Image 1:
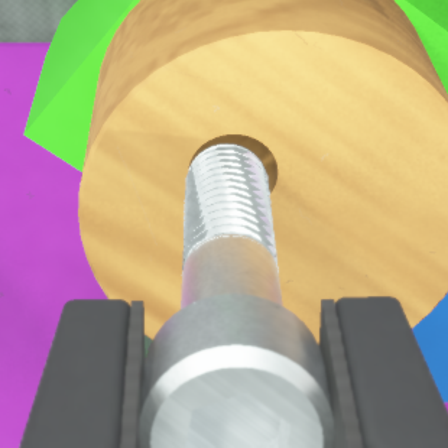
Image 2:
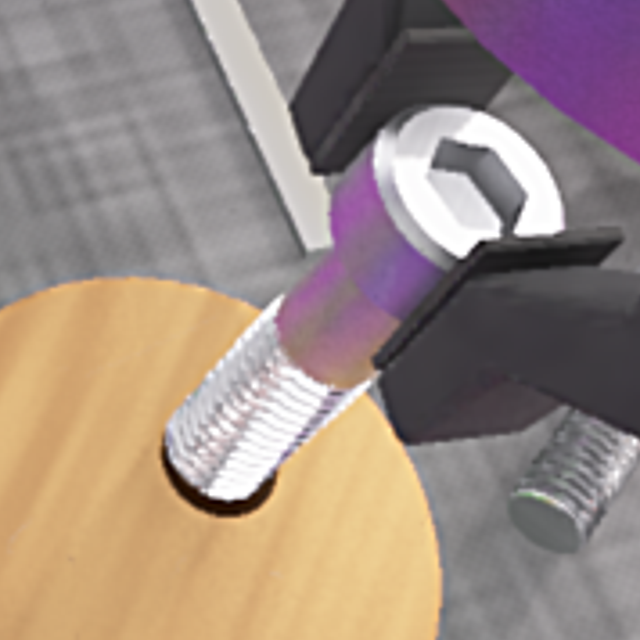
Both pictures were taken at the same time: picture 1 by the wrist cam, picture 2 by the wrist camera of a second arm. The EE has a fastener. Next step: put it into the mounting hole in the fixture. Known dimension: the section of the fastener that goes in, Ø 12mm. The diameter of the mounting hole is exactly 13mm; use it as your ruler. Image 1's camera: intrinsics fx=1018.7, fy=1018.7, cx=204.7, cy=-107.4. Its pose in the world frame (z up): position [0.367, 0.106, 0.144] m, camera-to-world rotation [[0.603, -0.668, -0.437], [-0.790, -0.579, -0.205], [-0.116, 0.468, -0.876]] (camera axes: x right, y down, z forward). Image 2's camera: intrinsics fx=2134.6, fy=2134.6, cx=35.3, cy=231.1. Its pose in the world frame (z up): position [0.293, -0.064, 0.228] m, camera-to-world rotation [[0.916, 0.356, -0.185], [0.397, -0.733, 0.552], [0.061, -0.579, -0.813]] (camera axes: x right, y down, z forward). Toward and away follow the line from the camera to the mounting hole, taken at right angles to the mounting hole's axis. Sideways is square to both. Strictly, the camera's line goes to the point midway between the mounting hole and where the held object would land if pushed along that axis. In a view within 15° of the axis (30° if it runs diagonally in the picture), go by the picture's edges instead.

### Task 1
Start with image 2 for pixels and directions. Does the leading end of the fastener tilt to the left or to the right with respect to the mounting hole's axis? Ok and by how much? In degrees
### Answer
3° left

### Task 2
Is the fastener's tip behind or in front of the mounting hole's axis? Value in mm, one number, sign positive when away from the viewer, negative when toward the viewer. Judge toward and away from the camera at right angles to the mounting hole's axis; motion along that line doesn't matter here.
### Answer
0.2

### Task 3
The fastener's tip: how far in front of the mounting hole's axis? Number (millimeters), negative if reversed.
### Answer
-0.2

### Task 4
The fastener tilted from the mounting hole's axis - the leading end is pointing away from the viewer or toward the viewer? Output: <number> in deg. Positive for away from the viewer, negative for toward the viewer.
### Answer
-6
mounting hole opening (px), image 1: (233, 173)
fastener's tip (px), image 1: (226, 179)
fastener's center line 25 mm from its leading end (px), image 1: (230, 278)
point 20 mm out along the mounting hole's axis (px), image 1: (240, 264)
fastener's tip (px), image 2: (215, 449)
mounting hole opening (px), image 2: (219, 460)
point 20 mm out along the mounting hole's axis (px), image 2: (287, 378)
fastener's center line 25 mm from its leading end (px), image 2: (328, 336)
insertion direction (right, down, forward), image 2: [-0.26, 0.49, 0.83]
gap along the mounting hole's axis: 0.8 mm
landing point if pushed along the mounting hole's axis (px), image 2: (213, 452)
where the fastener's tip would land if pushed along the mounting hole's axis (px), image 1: (226, 176)
